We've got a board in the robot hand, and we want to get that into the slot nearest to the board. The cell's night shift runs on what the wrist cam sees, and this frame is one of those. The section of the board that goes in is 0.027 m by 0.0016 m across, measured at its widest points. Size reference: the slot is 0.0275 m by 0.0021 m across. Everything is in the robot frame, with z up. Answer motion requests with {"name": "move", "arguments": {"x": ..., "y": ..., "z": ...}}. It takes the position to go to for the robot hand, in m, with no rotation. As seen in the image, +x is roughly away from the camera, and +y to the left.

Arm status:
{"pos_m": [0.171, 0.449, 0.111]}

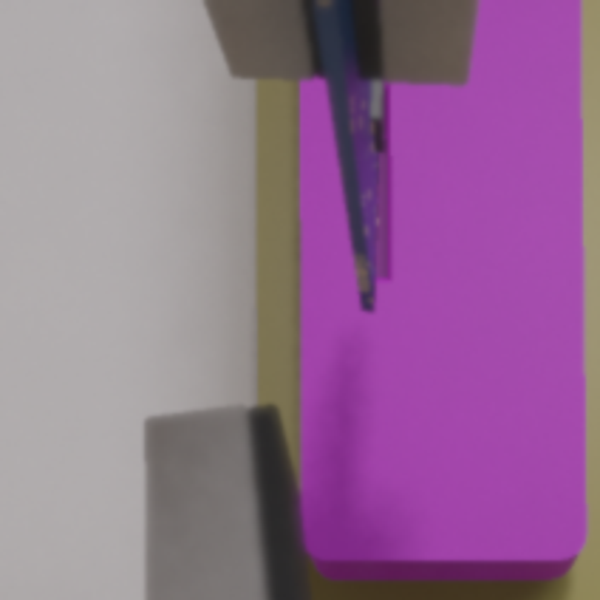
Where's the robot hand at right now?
[0.171, 0.449, 0.111]
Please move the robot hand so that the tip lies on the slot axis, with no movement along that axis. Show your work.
Now at [0.171, 0.449, 0.111]
Move by [0.019, 0.001, 0.000]
x: 0.171 + 0.019 = 0.190
y: 0.449 + 0.001 = 0.450
z: 0.111 + 0.000 = 0.111
=> {"name": "move", "arguments": {"x": 0.190, "y": 0.450, "z": 0.111}}
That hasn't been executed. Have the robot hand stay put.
{"name": "move", "arguments": {"x": 0.171, "y": 0.449, "z": 0.111}}
